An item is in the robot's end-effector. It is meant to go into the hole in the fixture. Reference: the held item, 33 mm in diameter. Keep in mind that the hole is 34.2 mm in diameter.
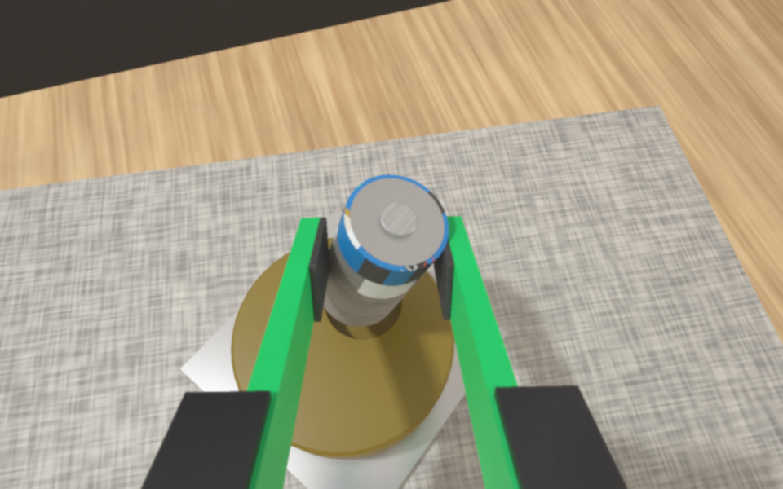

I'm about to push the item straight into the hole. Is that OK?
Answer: No. Swing the item's rear end 14° left and 3° away from the camera, pivoting on its tip. Move the item 1.6 mm right and 0.6 mm towards the camera. Then guide it straight in.
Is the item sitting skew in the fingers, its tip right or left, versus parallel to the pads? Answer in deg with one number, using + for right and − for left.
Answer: -14
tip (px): (357, 287)
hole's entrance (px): (363, 301)
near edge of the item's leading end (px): (362, 326)
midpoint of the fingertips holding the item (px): (381, 242)
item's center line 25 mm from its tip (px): (371, 264)
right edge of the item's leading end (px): (395, 285)
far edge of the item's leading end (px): (353, 250)
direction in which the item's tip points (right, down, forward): [-0.26, 0.41, 0.87]
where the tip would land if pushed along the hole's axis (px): (359, 300)
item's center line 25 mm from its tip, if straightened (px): (354, 263)
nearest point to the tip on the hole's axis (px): (361, 288)
